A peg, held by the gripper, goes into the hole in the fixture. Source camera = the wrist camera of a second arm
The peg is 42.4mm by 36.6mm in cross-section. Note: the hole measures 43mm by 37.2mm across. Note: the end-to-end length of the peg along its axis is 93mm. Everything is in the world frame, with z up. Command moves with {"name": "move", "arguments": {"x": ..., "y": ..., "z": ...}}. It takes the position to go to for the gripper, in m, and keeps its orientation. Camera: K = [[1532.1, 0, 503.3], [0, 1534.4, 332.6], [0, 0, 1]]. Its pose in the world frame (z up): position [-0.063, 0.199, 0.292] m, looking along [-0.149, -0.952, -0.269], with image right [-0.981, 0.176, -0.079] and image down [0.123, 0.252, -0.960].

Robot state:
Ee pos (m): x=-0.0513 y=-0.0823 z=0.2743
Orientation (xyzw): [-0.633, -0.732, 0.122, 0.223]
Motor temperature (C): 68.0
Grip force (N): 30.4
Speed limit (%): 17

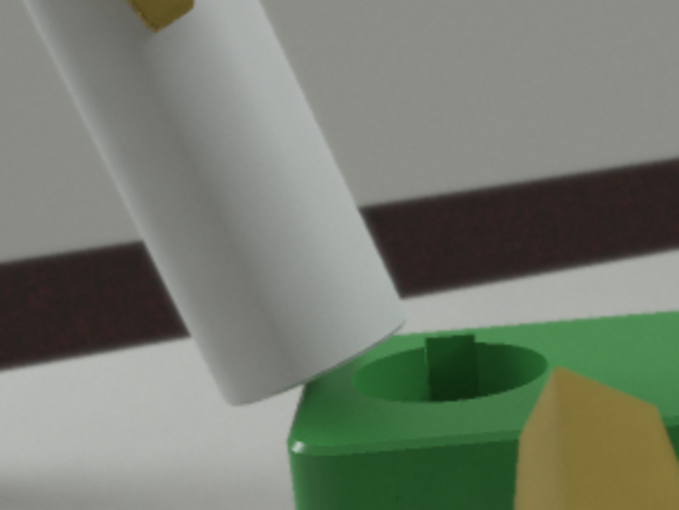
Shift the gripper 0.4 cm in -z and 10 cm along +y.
{"name": "move", "arguments": {"x": -0.0513, "y": 0.0177, "z": 0.2703}}

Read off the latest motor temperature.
68.0 C
